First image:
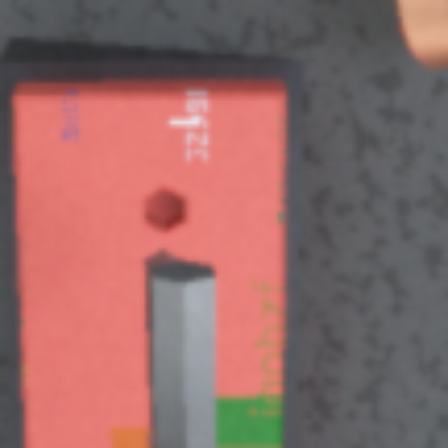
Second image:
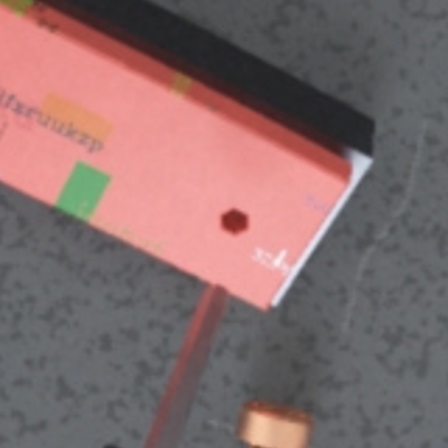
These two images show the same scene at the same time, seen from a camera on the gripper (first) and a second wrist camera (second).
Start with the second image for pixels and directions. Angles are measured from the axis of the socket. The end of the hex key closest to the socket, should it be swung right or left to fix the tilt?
It should be swung left.
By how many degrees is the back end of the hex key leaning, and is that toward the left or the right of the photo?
4°, toward the left.
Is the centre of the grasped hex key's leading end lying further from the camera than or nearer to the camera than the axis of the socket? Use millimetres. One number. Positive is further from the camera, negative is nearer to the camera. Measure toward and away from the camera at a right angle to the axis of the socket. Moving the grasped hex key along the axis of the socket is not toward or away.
0.0
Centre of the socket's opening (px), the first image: (165, 210)
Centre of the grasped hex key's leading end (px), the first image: (162, 268)
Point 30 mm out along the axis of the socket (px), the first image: (161, 306)
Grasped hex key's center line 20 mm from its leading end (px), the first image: (168, 358)
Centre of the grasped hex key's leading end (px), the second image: (217, 294)
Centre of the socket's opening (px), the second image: (234, 222)
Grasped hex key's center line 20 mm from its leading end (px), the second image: (185, 380)
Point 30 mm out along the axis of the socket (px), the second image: (205, 335)
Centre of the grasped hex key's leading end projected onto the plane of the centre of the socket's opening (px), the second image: (235, 222)
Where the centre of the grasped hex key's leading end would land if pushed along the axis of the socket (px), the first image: (164, 208)
